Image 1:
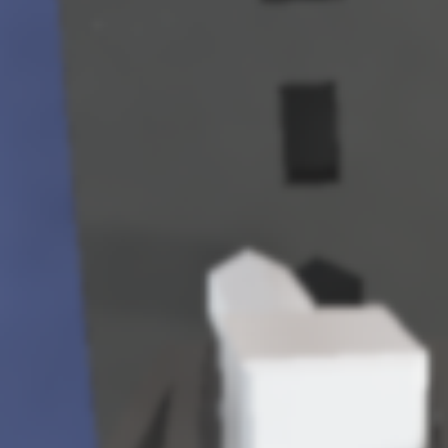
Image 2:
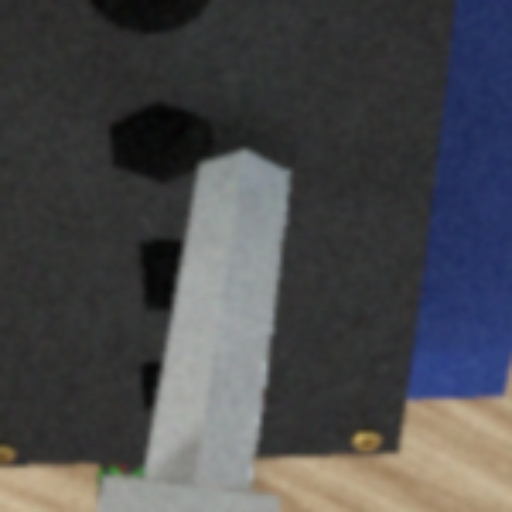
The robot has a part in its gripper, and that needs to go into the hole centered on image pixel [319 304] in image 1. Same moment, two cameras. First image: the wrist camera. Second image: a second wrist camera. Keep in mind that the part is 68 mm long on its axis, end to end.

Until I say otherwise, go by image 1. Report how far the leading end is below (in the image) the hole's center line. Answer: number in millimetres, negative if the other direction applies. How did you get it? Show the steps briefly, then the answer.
Leading end at (249, 293), hole at (319, 304)
Gap along the axis ≈ 4.5 mm
Pushed straight in, it lands at (250, 286)
Its miss has a component of 18.4 px up in the image
Scale that way ≈ 6.99 px/mm
Offset = 18.4 / 6.99 = 2.6 mm
So: -2.6
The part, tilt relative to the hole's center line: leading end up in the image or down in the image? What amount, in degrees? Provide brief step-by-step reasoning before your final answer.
Leading end at (249, 293)
50 mm back along its center line: (306, 396)
If it were straight, that would be at (235, 406)
The difference has a component of 8.1 px up in the image
At about 9.28 px/mm, that's 8.1 / 9.28 = 0.9 mm
Its rear end leans asin(0.9 / 50) = 1° that way, so its leading end points down in the image
So: down, 1 degree
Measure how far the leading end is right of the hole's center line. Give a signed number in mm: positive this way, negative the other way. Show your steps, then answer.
Leading end at (249, 293), hole at (319, 304)
Gap along the axis ≈ 4.5 mm
Pushed straight in, it lands at (250, 286)
Its miss has a component of 69.3 px left
Scale that way ≈ 7.18 px/mm
Offset = 69.3 / 7.18 = 9.7 mm
So: -9.7
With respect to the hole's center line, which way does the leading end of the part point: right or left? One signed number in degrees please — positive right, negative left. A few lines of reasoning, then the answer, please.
Leading end at (249, 293)
50 mm back along its center line: (306, 396)
If it were straight, that would be at (235, 406)
The difference has a component of 71.3 px right
At about 9.74 px/mm, that's 71.3 / 9.74 = 7.3 mm
Its rear end leans asin(7.3 / 50) = 8° that way, so its leading end points left
So: -8
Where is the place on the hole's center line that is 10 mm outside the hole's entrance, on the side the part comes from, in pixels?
(321, 322)
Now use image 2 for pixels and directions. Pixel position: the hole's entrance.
(161, 143)
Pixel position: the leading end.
(243, 186)
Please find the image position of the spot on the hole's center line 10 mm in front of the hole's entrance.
(162, 203)
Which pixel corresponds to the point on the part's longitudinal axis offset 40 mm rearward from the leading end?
(200, 468)
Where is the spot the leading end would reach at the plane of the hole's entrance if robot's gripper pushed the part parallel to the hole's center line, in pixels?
(242, 159)
